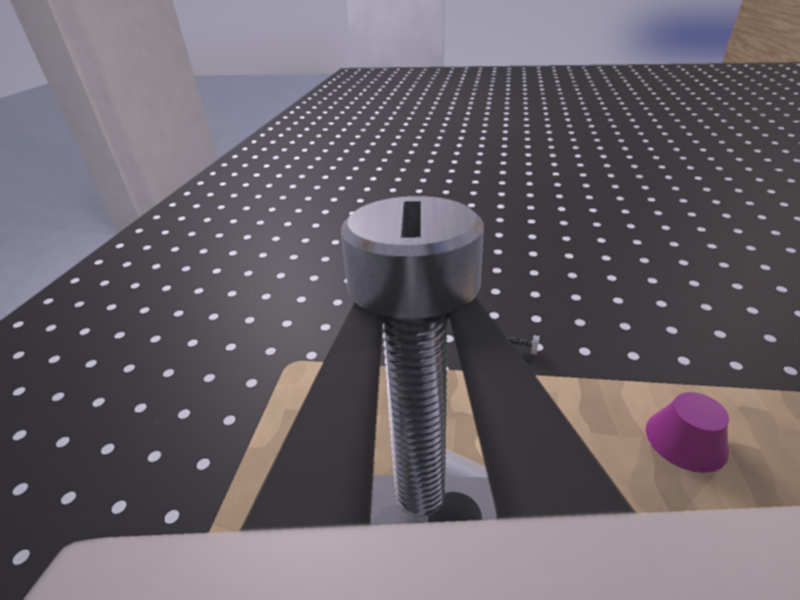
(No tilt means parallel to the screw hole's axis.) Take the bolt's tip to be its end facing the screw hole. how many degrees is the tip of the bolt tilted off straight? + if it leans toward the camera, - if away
+6°

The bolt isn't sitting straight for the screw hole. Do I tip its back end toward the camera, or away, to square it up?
Toward

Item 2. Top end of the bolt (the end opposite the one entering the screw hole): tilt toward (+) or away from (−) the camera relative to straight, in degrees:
-6°

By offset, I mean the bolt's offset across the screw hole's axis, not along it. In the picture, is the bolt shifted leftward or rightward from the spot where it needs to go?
It's shifted leftward.

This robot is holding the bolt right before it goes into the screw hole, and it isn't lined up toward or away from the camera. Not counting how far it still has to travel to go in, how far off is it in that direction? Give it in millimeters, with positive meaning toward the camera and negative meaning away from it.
-4.6 mm

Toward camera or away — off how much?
4.6 mm away from the camera.

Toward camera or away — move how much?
4.6 mm toward the camera.
